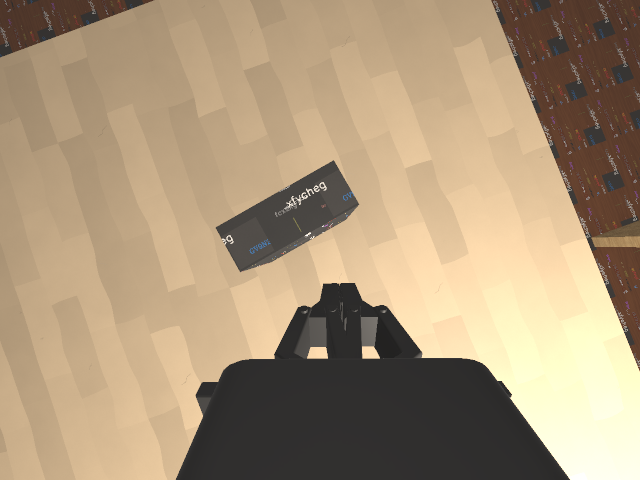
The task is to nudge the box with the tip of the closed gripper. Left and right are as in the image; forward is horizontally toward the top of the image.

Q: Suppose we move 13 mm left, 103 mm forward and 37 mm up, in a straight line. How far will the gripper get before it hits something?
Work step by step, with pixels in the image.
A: Path of the gripper's tip: (338, 296) to (317, 111)
Height above the table: 33 mm to 70 mm
After 36 mm, a finger hits the box at (316, 231).
Answer: About 36 mm

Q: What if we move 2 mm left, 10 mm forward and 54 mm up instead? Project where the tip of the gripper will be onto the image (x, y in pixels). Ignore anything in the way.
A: (343, 302)

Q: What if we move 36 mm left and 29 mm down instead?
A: (291, 287)
